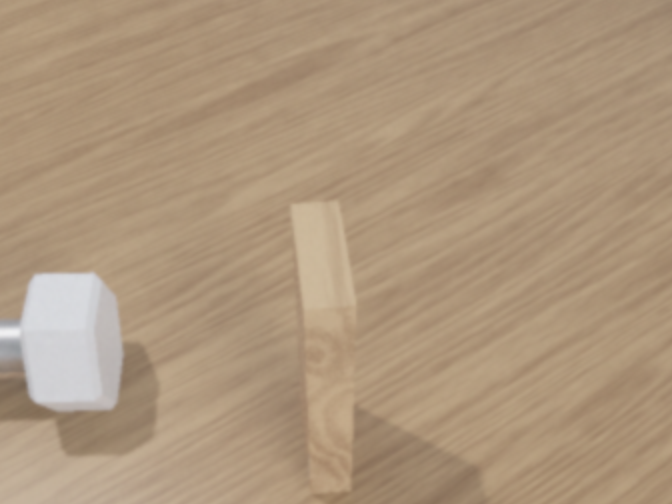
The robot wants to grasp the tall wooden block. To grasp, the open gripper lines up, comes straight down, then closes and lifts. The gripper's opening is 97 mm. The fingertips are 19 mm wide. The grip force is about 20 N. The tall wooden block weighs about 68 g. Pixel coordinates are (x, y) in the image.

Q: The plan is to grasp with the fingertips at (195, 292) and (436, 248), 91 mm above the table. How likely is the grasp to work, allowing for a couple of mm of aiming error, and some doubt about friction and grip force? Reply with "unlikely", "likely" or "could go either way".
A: likely
